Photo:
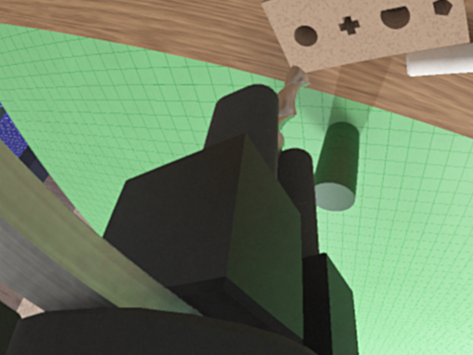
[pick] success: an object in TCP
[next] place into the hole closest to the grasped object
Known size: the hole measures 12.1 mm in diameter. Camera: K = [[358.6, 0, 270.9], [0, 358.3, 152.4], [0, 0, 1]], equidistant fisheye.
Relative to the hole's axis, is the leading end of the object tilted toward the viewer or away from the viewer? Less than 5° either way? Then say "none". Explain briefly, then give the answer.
If it were straight, the object would be seen about 35° from end-on
It's seen about 28° from end-on
Its tail end leans 35 - 28 = 7° toward the viewer, so its leading end points away from the viewer
Answer: Away
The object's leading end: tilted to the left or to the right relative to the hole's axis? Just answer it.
Right
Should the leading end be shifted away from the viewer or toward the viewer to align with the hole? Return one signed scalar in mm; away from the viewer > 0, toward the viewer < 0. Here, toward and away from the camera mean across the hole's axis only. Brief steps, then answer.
Leading end at (300, 74), hole at (305, 36)
Gap along the axis ≈ 36.5 mm
Pushed straight in, it lands at (314, 34)
Its miss has a component of 4.3 px toward the viewer
Scale that way ≈ 1.75 px/mm
Offset = 4.3 / 1.75 = 2.5 mm
Answer: +2.5
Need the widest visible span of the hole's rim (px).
25 px
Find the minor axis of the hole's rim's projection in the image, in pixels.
21 px
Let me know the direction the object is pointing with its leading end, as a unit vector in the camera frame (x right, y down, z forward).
[0.27, -0.60, 0.75]
